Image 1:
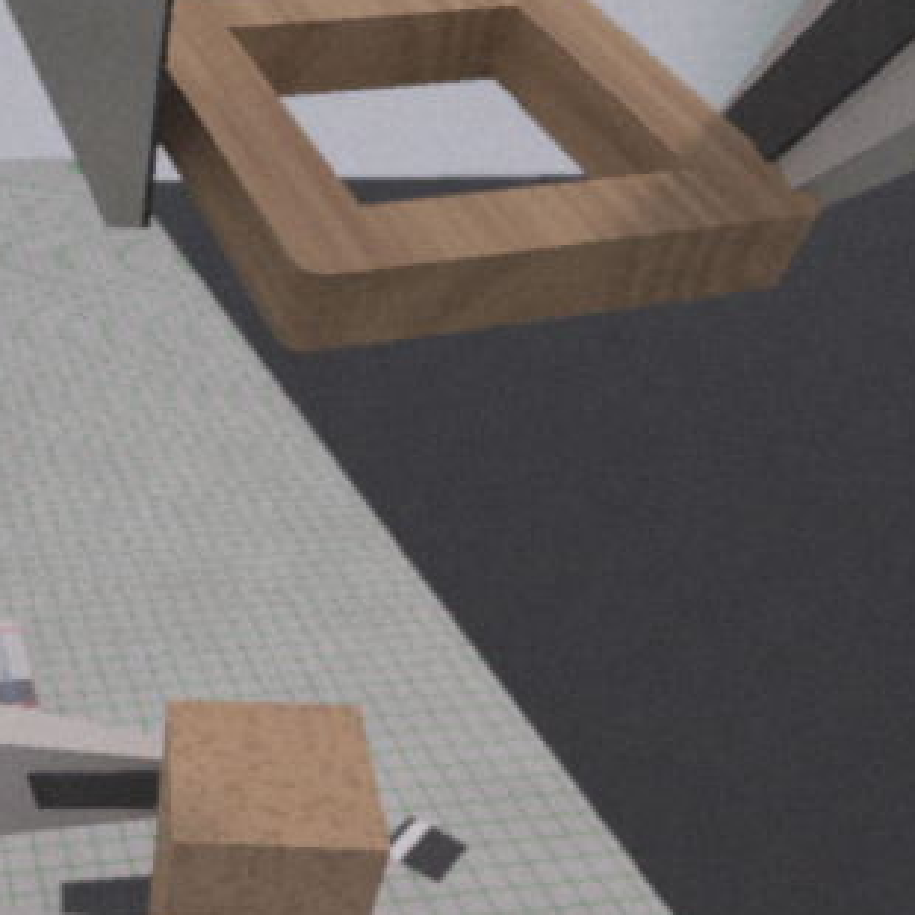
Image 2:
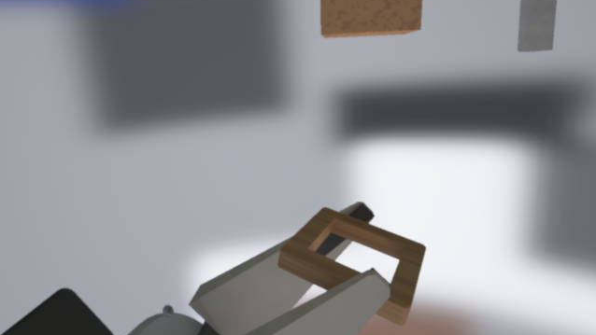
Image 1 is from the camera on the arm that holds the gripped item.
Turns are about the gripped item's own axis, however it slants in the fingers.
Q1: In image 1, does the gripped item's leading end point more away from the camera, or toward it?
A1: away
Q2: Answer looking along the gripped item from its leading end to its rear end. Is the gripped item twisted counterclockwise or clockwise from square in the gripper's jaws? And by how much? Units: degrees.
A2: 18° clockwise
